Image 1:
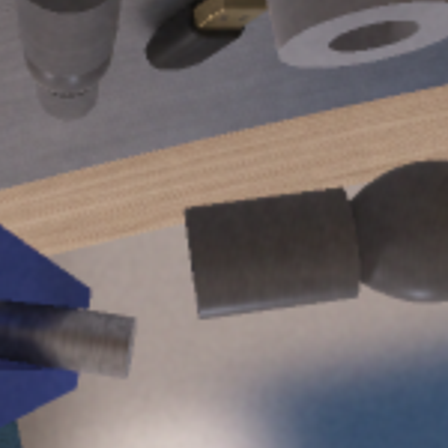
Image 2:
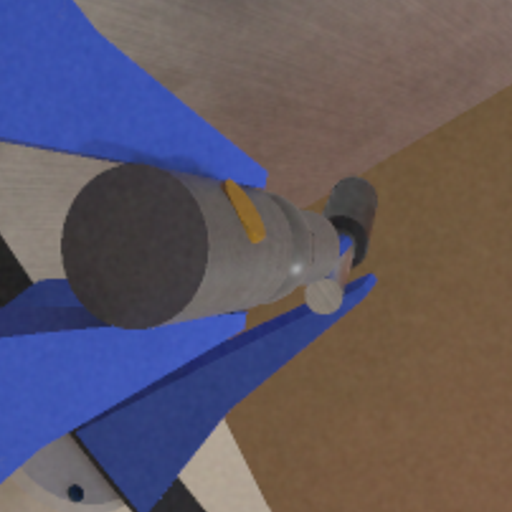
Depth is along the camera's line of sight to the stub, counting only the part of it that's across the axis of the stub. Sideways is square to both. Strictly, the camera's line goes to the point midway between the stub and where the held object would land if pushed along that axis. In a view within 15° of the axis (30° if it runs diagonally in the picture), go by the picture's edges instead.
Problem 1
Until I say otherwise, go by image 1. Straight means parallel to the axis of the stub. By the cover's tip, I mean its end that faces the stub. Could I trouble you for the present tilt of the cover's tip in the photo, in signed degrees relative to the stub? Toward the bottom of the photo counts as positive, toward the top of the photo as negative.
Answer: +17.0°
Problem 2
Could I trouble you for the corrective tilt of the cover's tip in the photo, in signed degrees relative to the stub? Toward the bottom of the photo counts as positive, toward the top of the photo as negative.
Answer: -17.0°
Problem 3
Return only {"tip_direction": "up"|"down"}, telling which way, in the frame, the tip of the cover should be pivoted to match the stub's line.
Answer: {"tip_direction": "up"}
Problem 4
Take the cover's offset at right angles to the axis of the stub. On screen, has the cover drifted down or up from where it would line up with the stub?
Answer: Up
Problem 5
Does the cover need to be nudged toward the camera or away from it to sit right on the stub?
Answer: Toward it
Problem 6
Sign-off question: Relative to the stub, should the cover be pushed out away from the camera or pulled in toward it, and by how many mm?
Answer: In toward the camera, 3.8 mm
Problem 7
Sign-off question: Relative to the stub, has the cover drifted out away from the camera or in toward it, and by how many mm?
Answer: Out away from the camera, 3.8 mm
